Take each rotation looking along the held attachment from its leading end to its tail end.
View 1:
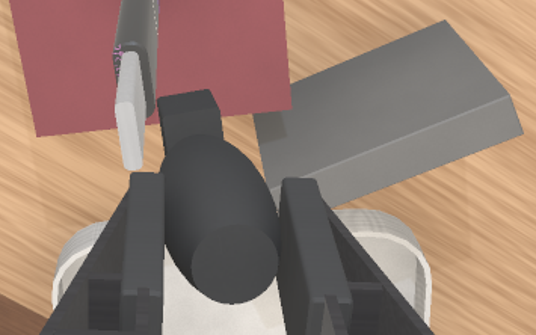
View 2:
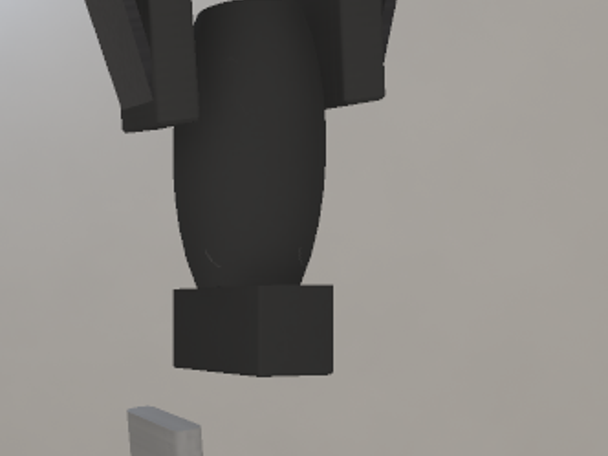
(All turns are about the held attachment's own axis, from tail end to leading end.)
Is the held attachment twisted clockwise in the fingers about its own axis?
Yes

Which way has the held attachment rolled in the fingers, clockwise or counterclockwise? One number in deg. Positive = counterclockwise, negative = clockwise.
-10.3

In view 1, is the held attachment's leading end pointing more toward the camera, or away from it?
Away
